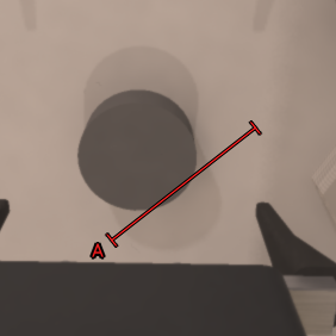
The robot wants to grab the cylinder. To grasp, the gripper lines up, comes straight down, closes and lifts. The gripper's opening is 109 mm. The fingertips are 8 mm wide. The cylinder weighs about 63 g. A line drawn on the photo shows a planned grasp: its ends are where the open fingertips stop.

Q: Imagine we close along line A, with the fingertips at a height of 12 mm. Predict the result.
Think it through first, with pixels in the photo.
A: Open fingertips: (111, 240) and (255, 127)
Way in: clear.
The fingers overlap it by 10 mm from their tips.
They meet a corner or a slope.
That's too steep for friction to hold.
Answer: It slips out as the fingers close.
